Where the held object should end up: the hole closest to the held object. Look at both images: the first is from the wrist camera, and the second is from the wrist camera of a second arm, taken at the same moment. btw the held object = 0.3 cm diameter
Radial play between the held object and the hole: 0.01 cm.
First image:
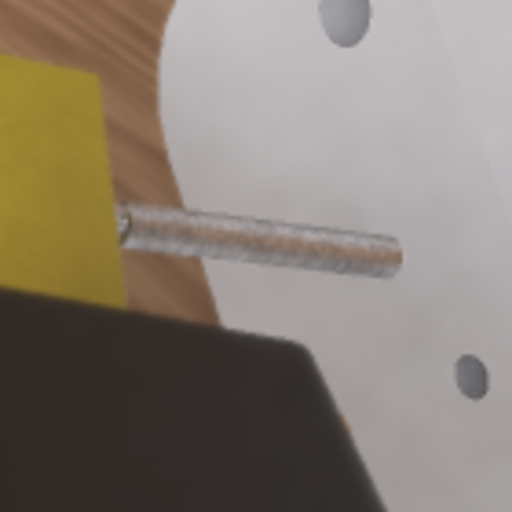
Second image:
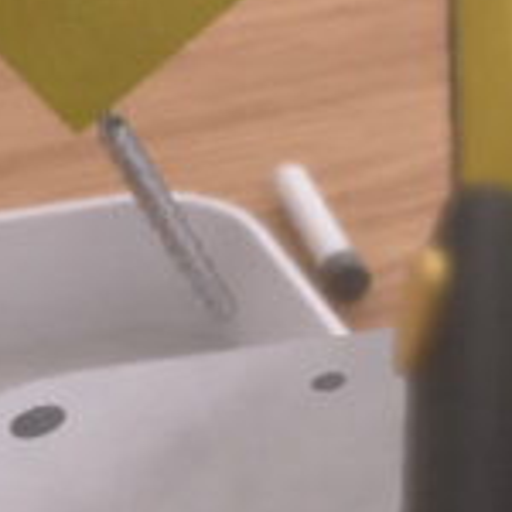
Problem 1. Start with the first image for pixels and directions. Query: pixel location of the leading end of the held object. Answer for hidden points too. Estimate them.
(391, 258)
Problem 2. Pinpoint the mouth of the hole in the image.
(471, 377)
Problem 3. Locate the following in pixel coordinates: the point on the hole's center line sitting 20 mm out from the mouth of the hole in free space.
(252, 429)
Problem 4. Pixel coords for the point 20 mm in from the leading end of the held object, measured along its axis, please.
(140, 226)
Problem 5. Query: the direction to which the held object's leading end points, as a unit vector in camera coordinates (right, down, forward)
[0.91, 0.12, 0.41]
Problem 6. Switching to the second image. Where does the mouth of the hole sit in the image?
(329, 381)
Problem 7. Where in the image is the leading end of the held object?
(225, 315)
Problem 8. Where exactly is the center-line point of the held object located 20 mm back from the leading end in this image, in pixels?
(119, 141)
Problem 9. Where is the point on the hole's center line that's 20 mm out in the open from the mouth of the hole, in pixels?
(283, 194)
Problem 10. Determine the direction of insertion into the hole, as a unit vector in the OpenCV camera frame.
[0.18, 0.83, 0.52]
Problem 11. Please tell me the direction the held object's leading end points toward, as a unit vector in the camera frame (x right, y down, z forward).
[0.43, 0.76, 0.49]
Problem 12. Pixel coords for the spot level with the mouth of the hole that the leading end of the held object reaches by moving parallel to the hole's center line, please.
(241, 374)
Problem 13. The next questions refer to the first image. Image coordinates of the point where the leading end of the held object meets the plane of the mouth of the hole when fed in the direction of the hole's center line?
(462, 244)
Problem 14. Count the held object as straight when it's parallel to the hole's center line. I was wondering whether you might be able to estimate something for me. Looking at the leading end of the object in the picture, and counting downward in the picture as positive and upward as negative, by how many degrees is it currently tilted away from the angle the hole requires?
+15°
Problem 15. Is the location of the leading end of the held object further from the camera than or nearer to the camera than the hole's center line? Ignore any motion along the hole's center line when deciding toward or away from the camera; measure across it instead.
nearer
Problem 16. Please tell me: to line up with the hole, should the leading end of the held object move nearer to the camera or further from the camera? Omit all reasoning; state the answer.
further
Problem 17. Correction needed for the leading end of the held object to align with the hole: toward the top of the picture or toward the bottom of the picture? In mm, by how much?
down, 9.3 mm
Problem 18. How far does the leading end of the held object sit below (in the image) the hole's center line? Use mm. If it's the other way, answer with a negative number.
-9.3
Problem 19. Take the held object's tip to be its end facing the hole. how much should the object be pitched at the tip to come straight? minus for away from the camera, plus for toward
-3°
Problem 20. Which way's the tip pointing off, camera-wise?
Toward the camera.
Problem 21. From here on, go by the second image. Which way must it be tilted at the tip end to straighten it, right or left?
left
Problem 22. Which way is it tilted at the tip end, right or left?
right
